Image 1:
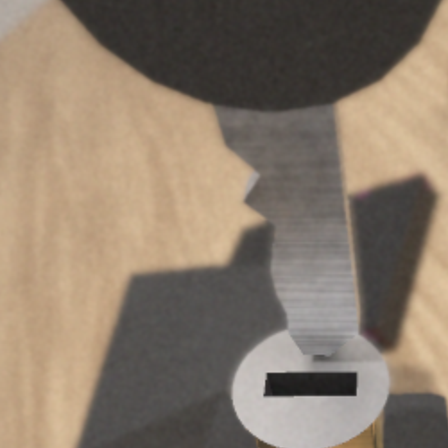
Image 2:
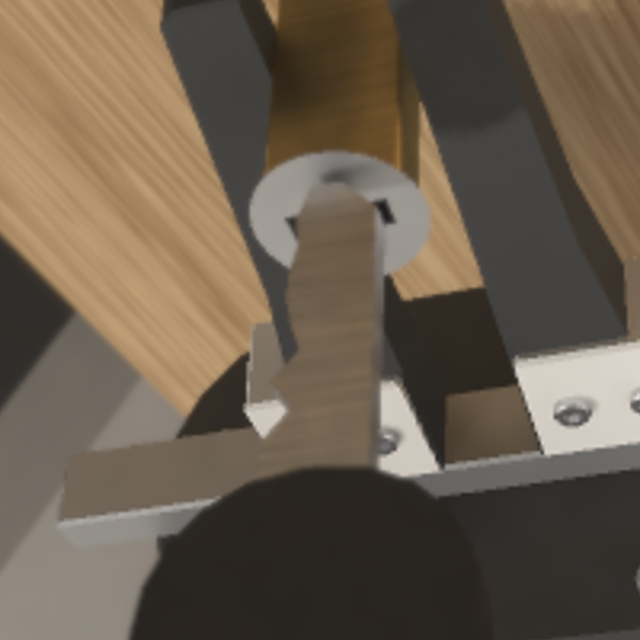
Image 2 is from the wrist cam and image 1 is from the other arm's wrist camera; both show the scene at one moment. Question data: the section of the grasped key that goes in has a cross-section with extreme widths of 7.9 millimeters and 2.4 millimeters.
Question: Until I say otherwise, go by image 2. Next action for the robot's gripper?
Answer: Move the grasped key 0.8 mm right and 3.6 mm away from the camera. Then push it straight in.
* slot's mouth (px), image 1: (311, 384)
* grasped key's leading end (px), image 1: (318, 344)
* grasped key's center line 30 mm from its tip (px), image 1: (261, 23)
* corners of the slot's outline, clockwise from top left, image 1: (266, 372), (357, 371), (356, 396), (263, 397)
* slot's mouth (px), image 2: (340, 220)
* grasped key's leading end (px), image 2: (330, 195)
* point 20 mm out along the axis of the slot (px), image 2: (330, 435)
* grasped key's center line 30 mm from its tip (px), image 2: (313, 543)
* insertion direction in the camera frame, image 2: [0.00, -0.90, 0.43]
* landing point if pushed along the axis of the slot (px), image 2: (331, 185)
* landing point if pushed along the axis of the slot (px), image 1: (319, 352)
